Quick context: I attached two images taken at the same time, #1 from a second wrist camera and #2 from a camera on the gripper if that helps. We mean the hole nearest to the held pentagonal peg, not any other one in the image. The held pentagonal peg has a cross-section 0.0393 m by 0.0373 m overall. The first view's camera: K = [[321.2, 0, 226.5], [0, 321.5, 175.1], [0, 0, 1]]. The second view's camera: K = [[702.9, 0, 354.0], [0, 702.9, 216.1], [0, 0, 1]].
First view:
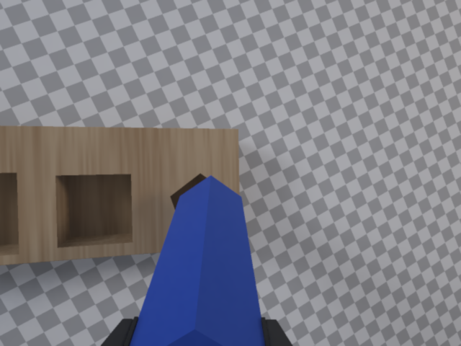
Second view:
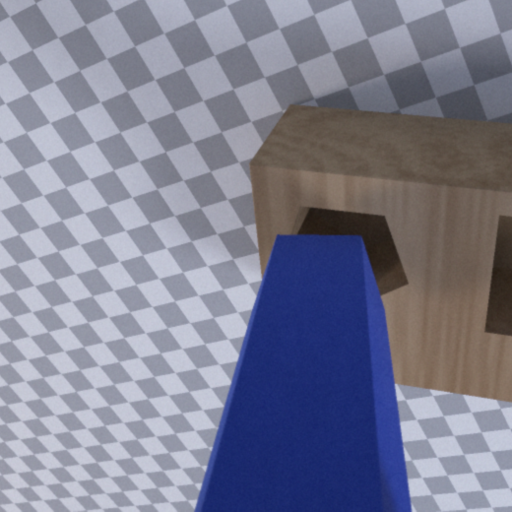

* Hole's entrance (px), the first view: (201, 205)
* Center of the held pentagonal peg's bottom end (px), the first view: (210, 205)
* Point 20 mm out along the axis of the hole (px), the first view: (206, 208)
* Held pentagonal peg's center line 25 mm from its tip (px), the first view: (209, 222)
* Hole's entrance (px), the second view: (343, 258)
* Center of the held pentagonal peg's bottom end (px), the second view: (318, 288)
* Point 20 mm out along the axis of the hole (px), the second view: (327, 299)
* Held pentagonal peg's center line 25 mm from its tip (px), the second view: (315, 326)
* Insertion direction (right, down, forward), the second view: [0.22, -0.55, 0.81]
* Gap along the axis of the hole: 14.8 mm
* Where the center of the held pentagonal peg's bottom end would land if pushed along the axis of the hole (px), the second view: (331, 258)
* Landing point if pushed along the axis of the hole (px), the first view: (206, 203)
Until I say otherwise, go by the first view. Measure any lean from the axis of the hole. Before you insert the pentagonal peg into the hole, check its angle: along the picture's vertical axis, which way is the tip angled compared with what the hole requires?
Up
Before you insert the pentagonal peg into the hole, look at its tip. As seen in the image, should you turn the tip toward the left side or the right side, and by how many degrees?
The left side, 12.8 degrees
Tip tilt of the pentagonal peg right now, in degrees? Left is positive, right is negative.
-12.8°
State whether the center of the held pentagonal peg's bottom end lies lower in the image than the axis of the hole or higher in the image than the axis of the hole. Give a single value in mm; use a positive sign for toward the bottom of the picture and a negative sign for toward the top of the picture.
-0.8
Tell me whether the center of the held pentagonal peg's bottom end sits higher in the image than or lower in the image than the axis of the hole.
Higher
